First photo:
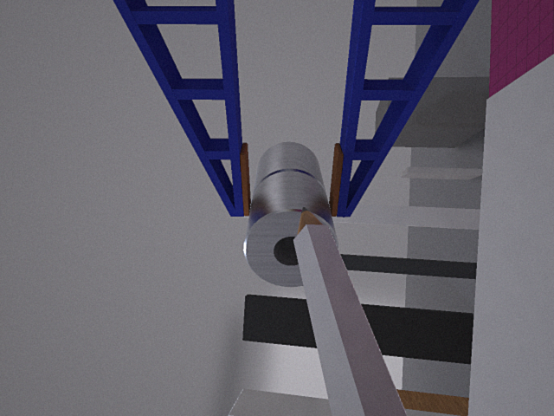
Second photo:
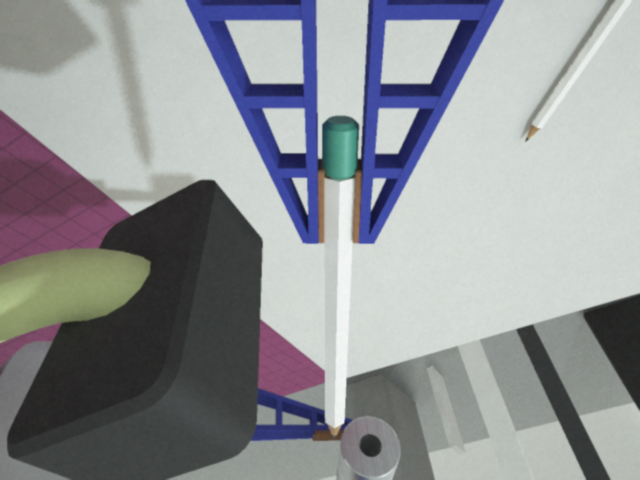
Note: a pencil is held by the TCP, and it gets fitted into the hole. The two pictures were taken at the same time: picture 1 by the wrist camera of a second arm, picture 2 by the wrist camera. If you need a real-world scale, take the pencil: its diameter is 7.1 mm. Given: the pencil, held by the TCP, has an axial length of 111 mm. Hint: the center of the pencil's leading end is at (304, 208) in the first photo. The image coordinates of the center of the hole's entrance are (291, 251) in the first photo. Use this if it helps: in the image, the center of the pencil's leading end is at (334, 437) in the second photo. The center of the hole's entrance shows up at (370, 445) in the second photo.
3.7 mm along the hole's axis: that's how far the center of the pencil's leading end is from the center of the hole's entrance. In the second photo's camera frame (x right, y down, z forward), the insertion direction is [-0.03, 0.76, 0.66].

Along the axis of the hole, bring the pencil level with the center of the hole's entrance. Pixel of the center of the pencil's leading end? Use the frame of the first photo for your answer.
(303, 200)

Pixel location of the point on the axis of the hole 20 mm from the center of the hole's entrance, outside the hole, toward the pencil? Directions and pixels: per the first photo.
(293, 318)

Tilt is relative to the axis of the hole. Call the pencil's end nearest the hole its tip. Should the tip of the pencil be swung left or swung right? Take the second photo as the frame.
It should be swung left.

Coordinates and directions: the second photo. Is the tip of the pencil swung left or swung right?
It's swung right.

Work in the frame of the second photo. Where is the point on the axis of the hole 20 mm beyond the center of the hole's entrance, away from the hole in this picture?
(377, 418)

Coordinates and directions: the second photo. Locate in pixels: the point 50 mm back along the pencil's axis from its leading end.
(336, 339)

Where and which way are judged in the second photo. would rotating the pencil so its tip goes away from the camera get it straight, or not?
yes

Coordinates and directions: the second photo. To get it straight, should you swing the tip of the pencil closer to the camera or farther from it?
farther

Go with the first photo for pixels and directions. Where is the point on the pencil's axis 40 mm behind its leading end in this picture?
(364, 396)

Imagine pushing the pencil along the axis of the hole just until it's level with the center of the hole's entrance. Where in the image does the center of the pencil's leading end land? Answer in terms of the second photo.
(333, 441)

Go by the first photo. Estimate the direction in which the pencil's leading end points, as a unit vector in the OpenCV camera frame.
[-0.08, -0.45, 0.89]

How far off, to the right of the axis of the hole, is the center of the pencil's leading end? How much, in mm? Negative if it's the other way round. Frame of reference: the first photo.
3.2

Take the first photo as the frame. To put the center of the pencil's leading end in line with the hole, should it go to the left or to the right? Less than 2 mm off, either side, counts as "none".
left
